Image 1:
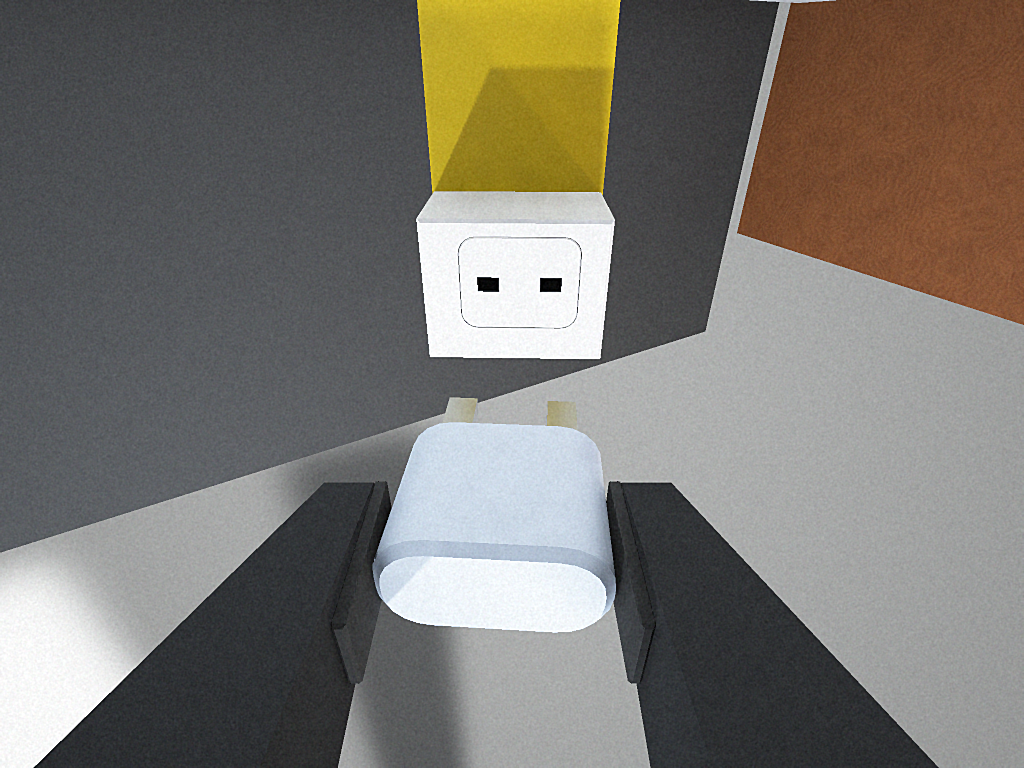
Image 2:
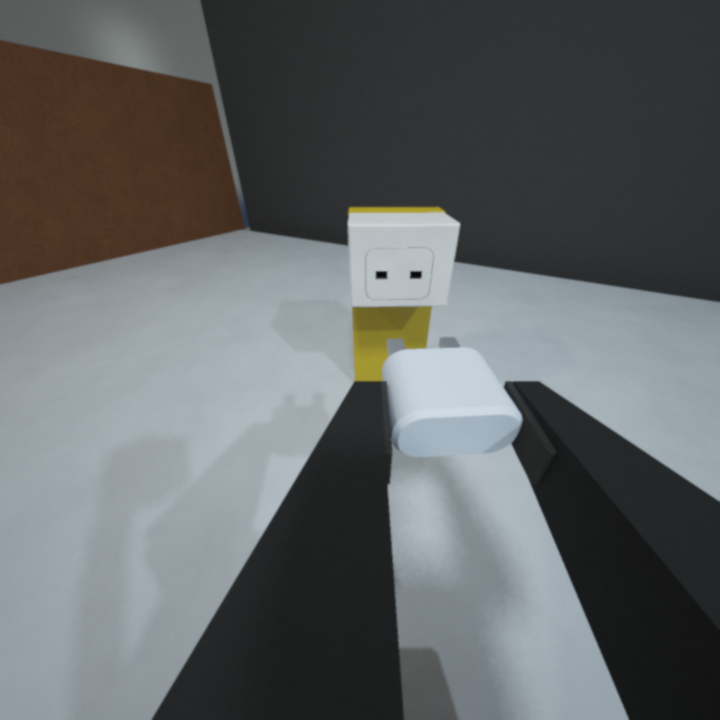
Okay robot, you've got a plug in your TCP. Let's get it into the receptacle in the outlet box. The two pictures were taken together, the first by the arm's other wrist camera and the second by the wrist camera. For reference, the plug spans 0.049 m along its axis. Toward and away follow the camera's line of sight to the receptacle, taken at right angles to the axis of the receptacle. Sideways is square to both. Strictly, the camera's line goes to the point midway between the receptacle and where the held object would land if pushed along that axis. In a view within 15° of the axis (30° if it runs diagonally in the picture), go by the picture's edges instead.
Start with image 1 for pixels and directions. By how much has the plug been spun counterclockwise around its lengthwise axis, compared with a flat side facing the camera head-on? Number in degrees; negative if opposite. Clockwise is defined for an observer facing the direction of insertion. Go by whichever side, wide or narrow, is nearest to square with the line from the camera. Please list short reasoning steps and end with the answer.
Across its tip, its midline runs from (450, 403) to (575, 407)
Square to the camera, that would run from (450, 398) to (574, 412)
So it's rolled about 5° counterclockwise
Answer: 5
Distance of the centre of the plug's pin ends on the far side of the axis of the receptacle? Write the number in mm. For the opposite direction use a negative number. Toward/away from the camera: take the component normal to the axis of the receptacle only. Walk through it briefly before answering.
Image 1: tip at (512, 405), receptacle at (519, 284)
Image 2: tip at (420, 341), receptacle at (398, 275)
Let g be the gap along the axis, d the offset away from image 1's camera, and s the offset to the right in image 1
s ≈ -0.6 mm
In image 1 it looks 27.0 mm out along the axis: 0.37 g + 0.93 d = 27.0
In image 2 it looks 28.6 mm out along the axis: 0.36 g - 0.86 d - 0.36 s = 28.6
Solving: g = 76.0 mm, d = -1.2 mm
Answer: -1.2
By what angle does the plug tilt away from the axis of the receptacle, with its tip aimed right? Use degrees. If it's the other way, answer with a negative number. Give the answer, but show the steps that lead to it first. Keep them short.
Tip at (512, 405)
30 mm back along its center line: (502, 502)
If it were straight, that would be at (508, 502)
The difference has a component of 6.2 px left
At about 5.59 px/mm, that's 6.2 / 5.59 = 1.1 mm
Its rear end leans asin(1.1 / 30) = 2° that way, so its tip points right
Answer: 2
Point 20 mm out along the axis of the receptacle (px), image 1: (518, 308)
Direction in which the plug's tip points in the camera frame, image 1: [0.06, -0.54, 0.84]
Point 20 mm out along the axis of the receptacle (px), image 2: (402, 287)
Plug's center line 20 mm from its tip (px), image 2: (432, 371)
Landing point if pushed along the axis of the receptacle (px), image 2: (399, 277)
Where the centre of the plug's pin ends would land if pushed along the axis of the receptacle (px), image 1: (517, 280)
